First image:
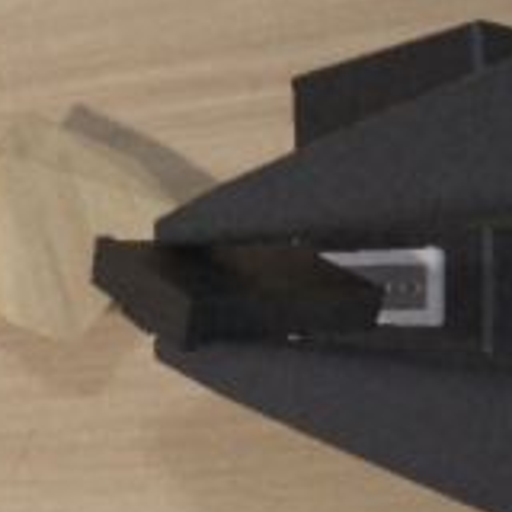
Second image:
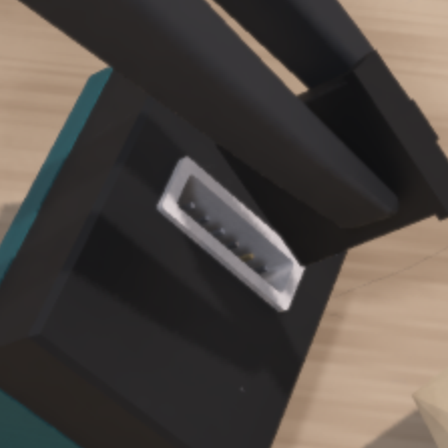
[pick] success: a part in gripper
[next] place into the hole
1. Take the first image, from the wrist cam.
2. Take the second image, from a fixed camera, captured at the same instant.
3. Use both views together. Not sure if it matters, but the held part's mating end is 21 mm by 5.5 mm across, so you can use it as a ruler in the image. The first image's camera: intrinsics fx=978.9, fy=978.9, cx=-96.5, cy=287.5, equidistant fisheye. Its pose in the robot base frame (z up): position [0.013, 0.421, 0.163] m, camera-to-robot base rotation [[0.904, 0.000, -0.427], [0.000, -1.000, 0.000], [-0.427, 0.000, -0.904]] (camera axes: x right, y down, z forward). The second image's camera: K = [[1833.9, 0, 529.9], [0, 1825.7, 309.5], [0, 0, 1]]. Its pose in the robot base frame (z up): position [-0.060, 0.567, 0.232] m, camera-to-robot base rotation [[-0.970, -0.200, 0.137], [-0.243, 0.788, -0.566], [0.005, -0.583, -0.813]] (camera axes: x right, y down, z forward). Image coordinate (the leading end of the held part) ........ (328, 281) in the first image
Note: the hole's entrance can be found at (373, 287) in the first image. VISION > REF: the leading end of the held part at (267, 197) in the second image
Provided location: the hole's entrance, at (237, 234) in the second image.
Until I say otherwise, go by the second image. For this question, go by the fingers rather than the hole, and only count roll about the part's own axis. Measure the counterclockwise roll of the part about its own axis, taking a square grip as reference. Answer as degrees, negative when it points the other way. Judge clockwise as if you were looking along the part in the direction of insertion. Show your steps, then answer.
Across its leading end, its midline runs from (223, 134) to (310, 258)
Square in the fingers, that would run from (212, 150) to (320, 242)
So it's rolled about 19° clockwise
Answer: -19
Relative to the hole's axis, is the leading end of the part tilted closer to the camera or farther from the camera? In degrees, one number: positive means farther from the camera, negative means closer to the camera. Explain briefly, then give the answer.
If it were straight, the part would be seen about 45° from end-on
It's seen about 46° from end-on
Its back end leans 46 - 45 = 1° farther from the camera, so its leading end points closer to the camera
Answer: -1
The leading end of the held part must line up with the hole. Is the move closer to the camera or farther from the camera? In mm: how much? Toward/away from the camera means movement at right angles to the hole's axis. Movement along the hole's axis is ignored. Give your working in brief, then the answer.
The second image: leading end at (267, 197), hole at (237, 234)
The first image: leading end at (328, 281), hole at (373, 287)
Let g be the gap along the axis, d the offset away from the second image's camera, and s the offset downward in the second image
s ≈ -3.4 mm
In the second image it looks 5.7 mm out along the axis: 0.69 g + 0.72 d + 0.01 s = 5.7
In the first image it looks -0.7 mm across the axis (down is positive): 0.81 d - 0.59 s = -0.7
Solving: g = 11.8 mm, d = -3.3 mm
Answer: 3.3 mm farther
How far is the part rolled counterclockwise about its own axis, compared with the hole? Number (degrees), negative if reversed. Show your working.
Across its leading end, its midline runs from (223, 134) to (310, 258)
Matched to the hole, that would run from (212, 150) to (320, 242)
So it's rolled about 19° clockwise
Answer: -19
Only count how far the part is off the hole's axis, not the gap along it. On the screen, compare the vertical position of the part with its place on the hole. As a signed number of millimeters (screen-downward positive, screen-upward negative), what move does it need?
+3.4 mm
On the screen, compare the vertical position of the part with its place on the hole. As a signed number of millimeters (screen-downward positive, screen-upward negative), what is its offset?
-3.4 mm
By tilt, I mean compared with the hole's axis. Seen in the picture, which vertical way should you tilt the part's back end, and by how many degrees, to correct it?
Down, 2°
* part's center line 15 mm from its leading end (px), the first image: (232, 285)
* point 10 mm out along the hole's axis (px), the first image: (316, 287)
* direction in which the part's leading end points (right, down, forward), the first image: [0.96, -0.04, 0.26]
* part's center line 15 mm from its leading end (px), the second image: (343, 164)
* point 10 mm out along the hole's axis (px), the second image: (284, 217)
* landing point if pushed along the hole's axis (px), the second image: (212, 218)
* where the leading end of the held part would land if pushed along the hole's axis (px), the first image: (396, 281)
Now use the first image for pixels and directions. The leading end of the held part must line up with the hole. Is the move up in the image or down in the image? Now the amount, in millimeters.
0.7 mm down
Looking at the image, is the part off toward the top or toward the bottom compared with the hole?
It's off toward the top of the image.
